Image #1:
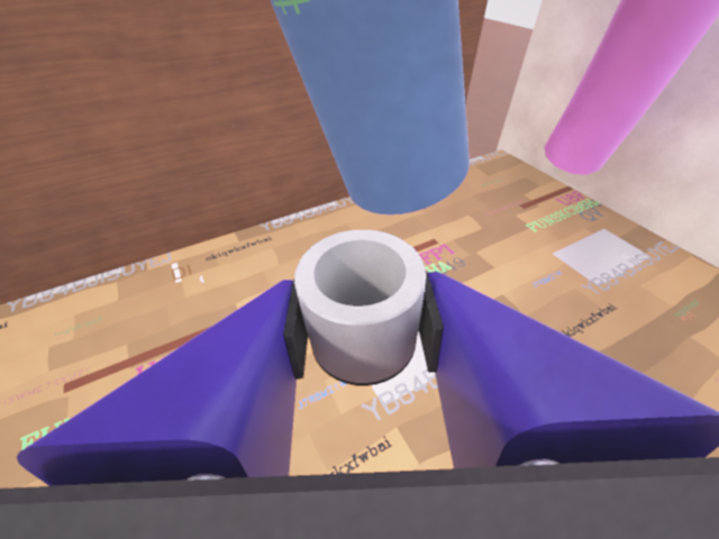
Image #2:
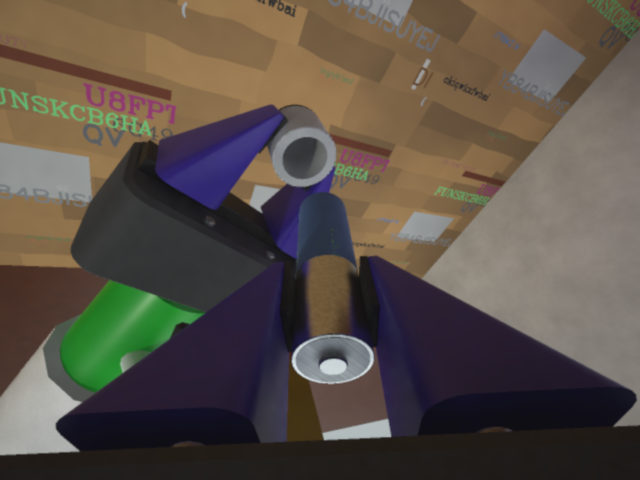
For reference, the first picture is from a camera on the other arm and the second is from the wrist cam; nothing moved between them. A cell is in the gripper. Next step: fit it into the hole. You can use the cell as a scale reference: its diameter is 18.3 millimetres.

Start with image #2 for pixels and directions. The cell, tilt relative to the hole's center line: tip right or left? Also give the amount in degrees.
right, 9°
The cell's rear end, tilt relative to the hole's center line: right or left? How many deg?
left, 9°
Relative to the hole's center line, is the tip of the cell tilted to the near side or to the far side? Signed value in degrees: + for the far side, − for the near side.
12
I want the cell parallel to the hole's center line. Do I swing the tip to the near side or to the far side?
near side
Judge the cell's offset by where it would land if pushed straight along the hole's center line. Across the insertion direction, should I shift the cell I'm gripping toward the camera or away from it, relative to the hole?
I should shift it toward the camera.
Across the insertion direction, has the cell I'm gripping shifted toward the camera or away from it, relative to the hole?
It has shifted away from the camera.
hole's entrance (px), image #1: (359, 270)
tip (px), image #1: (406, 174)
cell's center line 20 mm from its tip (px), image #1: (371, 27)
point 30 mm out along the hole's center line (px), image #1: (352, 135)
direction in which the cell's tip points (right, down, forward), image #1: [0.31, 0.61, 0.73]
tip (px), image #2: (322, 212)
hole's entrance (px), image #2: (305, 159)
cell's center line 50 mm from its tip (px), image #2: (329, 309)
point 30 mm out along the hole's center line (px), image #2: (323, 198)
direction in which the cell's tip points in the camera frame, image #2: [-0.01, -0.57, 0.82]
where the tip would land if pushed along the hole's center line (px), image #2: (307, 178)
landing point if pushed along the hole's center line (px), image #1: (399, 287)
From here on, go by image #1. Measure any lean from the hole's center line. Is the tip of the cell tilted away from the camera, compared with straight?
Yes
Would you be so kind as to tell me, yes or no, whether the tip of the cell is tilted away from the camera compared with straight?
Yes
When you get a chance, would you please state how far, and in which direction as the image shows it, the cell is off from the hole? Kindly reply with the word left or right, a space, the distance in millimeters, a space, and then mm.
right 8.3 mm
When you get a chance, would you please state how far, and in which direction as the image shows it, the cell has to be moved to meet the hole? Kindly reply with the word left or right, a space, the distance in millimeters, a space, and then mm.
left 8.3 mm
